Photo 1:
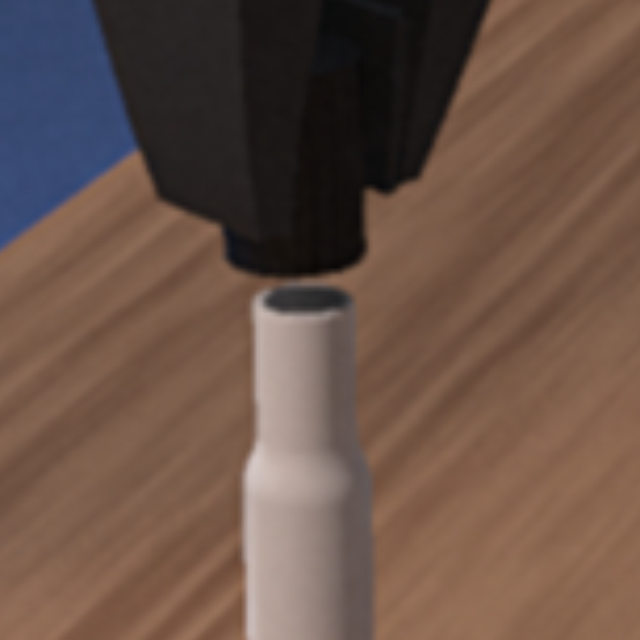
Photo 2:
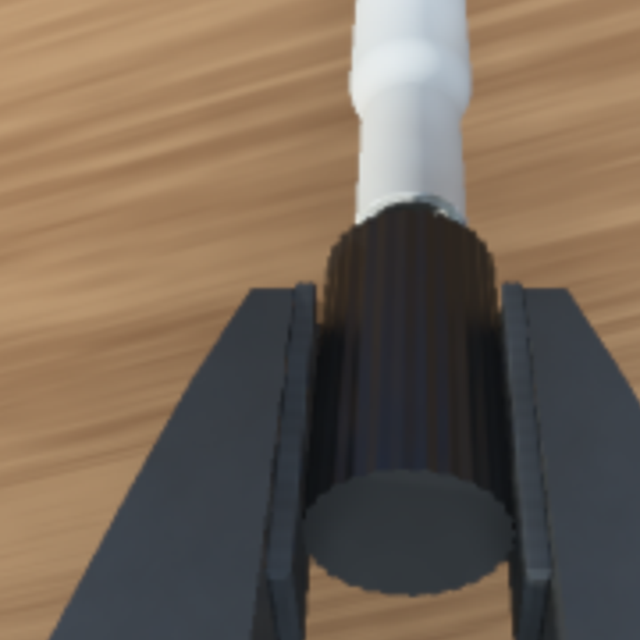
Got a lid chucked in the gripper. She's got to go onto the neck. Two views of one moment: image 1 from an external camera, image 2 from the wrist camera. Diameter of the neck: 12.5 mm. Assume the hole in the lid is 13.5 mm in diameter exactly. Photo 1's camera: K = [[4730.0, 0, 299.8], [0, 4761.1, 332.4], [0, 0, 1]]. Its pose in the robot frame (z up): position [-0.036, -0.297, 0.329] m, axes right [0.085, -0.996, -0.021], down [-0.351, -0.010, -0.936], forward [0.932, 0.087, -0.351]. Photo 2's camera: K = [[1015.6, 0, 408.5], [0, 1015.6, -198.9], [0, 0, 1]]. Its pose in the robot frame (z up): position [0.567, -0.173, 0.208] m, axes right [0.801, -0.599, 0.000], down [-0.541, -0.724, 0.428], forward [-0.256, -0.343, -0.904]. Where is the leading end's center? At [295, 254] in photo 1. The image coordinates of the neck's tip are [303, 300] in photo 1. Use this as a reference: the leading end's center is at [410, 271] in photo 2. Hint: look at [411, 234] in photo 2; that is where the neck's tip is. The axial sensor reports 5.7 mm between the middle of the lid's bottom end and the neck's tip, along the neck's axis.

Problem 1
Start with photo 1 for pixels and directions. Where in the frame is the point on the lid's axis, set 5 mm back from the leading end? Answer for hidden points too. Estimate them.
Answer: [294, 216]

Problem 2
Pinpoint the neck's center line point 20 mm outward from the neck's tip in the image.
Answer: [300, 146]

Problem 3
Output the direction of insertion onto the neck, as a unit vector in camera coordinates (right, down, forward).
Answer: [0.02, 0.94, 0.35]

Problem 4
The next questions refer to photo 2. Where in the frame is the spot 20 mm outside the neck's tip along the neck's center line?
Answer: [411, 409]

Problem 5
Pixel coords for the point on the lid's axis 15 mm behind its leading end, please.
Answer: [409, 408]

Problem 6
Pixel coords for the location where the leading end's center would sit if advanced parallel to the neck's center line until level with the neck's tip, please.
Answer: [410, 227]

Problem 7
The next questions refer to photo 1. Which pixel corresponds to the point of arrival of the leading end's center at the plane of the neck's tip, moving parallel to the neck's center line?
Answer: [296, 298]

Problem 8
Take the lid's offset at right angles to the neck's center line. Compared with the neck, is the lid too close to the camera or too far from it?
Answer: Too far

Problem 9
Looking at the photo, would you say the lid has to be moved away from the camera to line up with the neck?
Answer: No

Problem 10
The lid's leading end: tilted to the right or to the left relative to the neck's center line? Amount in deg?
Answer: 0°

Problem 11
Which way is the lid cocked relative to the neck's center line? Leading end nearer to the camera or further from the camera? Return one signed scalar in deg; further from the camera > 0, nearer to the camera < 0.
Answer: 0

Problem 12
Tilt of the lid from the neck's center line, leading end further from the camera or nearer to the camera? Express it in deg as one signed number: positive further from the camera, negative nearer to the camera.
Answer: 0
